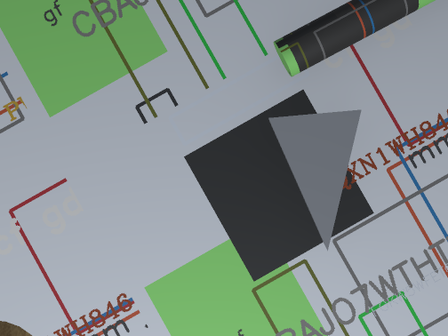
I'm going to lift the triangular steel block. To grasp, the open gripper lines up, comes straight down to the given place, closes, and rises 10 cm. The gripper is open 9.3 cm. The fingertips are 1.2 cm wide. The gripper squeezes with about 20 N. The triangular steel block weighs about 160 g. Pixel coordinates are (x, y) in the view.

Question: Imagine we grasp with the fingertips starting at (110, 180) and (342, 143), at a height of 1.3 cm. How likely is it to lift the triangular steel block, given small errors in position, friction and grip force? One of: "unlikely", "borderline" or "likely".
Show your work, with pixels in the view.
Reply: Way in: a finger hits the triangular steel block at (356, 129).
Answer: unlikely
